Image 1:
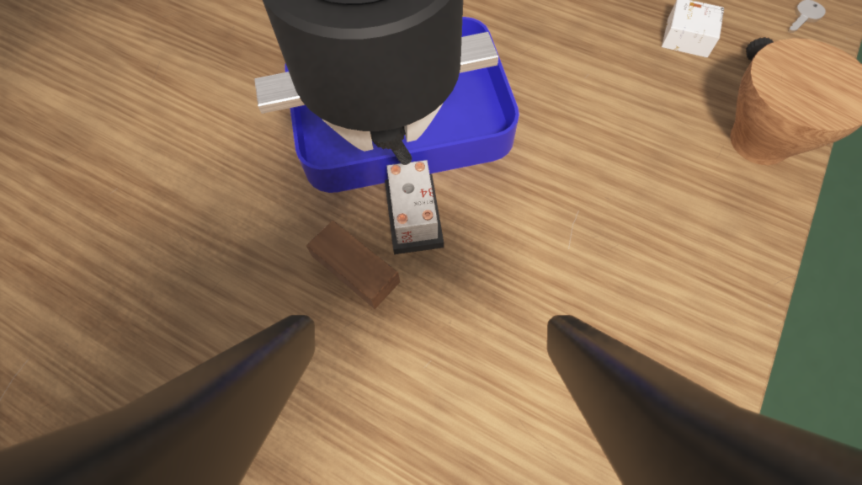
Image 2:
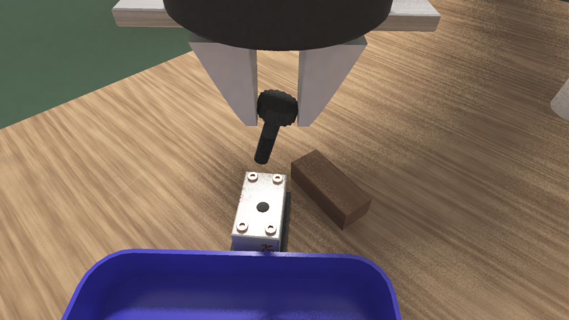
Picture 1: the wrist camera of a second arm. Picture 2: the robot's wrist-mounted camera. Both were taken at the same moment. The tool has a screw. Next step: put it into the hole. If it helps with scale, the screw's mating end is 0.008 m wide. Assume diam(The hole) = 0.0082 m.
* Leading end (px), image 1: [405, 159]
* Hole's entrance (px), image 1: [408, 188]
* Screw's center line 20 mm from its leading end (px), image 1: [395, 142]
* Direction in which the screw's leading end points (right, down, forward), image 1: [0.26, 0.31, 0.91]
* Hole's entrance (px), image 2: [262, 207]
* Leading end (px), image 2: [260, 159]
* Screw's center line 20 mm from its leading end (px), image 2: [270, 130]
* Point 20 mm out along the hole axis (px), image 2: [261, 186]
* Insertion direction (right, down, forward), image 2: [-0.02, 0.69, 0.72]
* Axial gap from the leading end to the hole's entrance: 38 mm
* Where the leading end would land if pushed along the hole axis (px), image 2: [262, 202]
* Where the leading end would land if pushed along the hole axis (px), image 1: [409, 192]
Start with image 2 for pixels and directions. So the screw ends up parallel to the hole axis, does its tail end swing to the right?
No
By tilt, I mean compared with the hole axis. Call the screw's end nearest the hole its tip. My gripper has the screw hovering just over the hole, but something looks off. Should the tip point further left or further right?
Further right.
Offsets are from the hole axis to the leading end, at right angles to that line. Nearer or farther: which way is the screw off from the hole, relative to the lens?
Farther
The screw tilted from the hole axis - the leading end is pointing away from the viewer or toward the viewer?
Toward
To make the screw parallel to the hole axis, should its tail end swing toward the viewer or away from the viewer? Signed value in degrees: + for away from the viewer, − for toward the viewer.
-2
